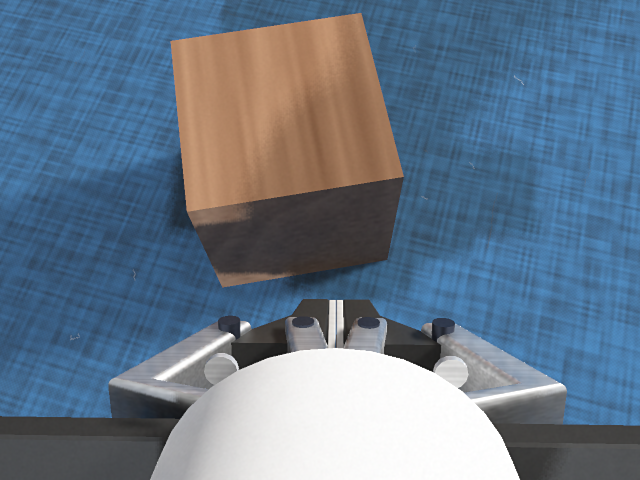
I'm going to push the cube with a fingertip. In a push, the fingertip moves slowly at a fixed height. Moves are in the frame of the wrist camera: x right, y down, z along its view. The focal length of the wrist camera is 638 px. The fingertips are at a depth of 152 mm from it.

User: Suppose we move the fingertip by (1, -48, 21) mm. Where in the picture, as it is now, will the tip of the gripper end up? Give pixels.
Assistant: (339, 154)

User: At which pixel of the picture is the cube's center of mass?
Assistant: (287, 158)

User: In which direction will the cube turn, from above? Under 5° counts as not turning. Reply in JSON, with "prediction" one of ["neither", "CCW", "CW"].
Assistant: {"prediction": "CCW"}

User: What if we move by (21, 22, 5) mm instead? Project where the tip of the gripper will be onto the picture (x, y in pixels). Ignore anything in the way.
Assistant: (419, 428)

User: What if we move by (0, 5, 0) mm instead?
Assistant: (335, 364)
